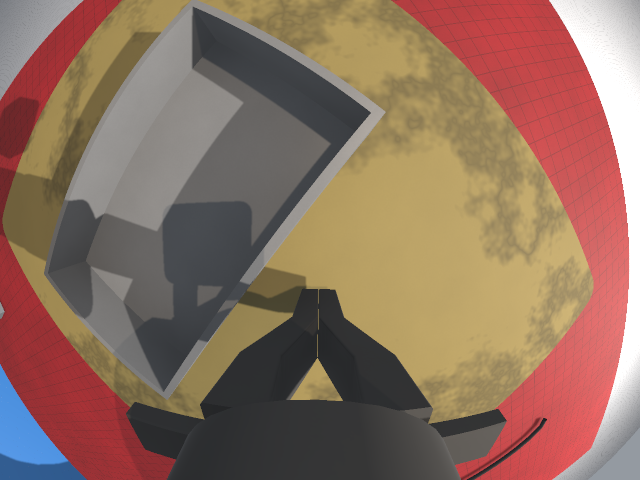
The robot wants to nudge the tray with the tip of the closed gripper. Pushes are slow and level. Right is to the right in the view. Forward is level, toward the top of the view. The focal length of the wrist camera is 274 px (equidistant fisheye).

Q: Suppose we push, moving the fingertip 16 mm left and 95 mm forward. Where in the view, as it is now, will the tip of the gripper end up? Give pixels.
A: (284, 116)

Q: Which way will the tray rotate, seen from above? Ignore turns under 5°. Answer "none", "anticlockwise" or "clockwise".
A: anticlockwise
